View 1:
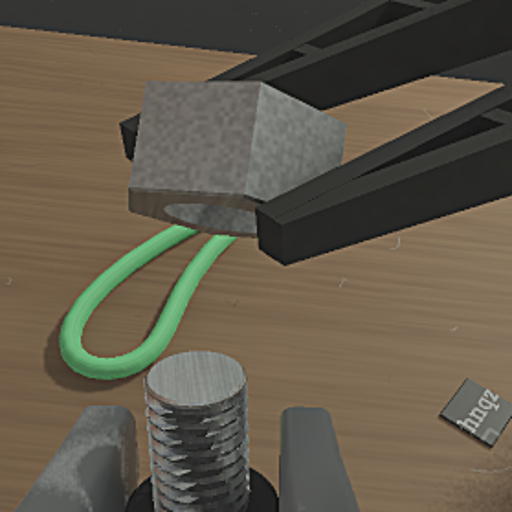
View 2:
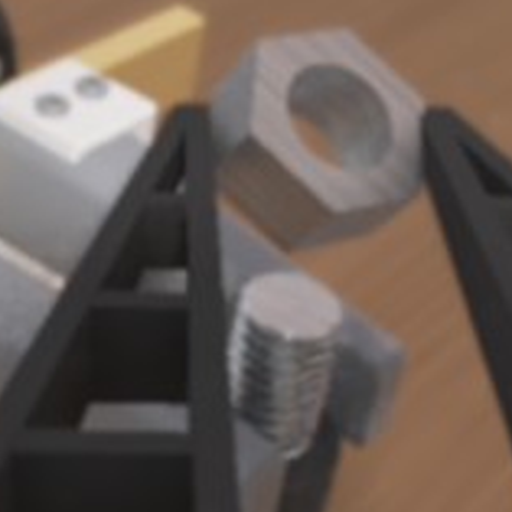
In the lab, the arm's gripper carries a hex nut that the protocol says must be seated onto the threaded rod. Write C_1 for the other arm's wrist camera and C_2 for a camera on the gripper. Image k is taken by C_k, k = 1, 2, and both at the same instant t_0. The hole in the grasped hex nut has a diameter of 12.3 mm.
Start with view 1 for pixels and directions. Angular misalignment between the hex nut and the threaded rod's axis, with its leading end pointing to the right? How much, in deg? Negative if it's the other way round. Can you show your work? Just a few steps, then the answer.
Leading end at (225, 219)
10 mm back along its center line: (239, 123)
If it were straight, that would be at (222, 118)
The difference has a component of 19.2 px to the right
At about 10.26 px/mm, that's 19.2 / 10.26 = 1.9 mm
Its rear end leans asin(1.9 / 10) = 11° that way, so its leading end points to the left
Final answer: -11

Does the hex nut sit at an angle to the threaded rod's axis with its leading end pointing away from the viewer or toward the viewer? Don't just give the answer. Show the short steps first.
If it were straight, the hex nut would be seen about 71° from end-on
It's seen about 101° from end-on
Its rear end leans 101 - 71 = 30° away from the viewer, so its leading end points toward the viewer
Final answer: toward

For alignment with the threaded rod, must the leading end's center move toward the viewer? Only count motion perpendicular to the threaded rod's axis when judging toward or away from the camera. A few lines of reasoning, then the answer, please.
View 1: leading end at (225, 219), threaded rod at (195, 374)
View 2: leading end at (290, 163), threaded rod at (292, 303)
Let g be the gap along the axis, d the offset away from view 1's camera, and s the offset to the right in view 1
s ≈ 3.8 mm
In view 1 it looks 15.1 mm out along the axis: 0.85 g + 0.52 d - 0.01 s = 15.1
In view 2 it looks -3.7 mm across the axis (right is positive): 0.94 d - 0.35 s = -3.7
Solving: g = 19.4 mm, d = -2.5 mm
Final answer: no

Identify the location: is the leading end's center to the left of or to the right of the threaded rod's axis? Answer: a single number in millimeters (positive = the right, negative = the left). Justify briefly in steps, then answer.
Leading end at (225, 219), threaded rod at (195, 374)
Gap along the axis ≈ 19.3 mm
Pushed straight on, it lands at (229, 384)
Its miss has a component of 33.8 px to the right
Scale that way ≈ 8.94 px/mm
Offset = 33.8 / 8.94 = 3.8 mm
Final answer: 3.8
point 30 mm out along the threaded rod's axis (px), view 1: (181, 106)
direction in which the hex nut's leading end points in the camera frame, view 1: [-0.14, 0.98, -0.11]
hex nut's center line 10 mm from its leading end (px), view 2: (339, 117)
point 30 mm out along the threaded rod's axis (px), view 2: (349, 70)
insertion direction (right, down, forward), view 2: [-0.14, 0.83, 0.54]
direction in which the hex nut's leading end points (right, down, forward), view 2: [-0.41, 0.44, 0.80]
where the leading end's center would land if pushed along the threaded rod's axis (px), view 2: (256, 308)

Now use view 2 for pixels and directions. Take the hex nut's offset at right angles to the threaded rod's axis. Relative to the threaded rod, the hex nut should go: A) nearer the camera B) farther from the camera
B

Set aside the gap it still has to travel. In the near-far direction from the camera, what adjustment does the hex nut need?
Move it farther from the camera.

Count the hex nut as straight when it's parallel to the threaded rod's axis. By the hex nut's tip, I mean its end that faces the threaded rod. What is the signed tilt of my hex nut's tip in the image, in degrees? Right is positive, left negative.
-22°

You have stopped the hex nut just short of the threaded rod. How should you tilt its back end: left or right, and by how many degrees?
Left, 22°
